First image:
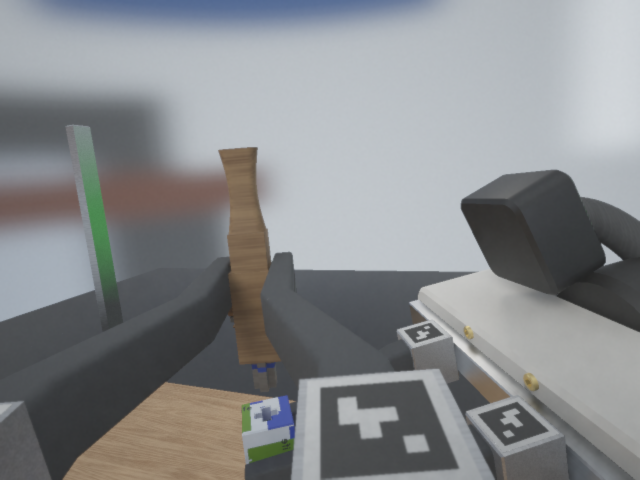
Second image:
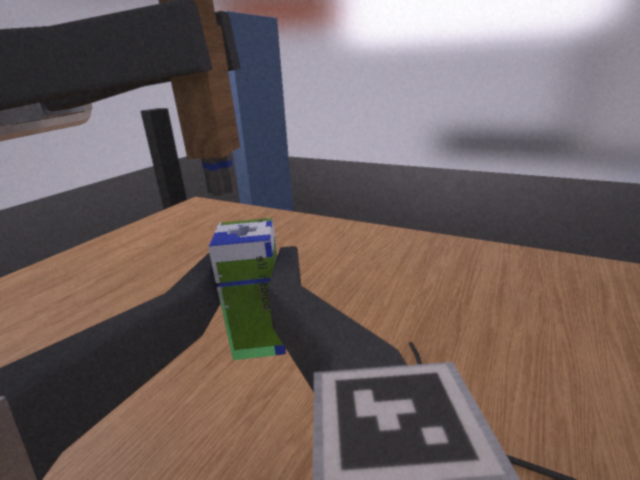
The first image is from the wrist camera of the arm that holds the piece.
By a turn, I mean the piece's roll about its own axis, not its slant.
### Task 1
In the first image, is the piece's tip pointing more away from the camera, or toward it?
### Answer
away
